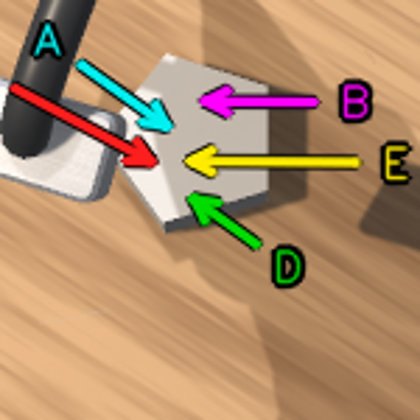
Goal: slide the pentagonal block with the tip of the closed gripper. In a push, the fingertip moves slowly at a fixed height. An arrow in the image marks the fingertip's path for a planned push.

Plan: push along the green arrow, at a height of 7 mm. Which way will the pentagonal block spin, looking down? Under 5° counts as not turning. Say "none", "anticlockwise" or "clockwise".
clockwise
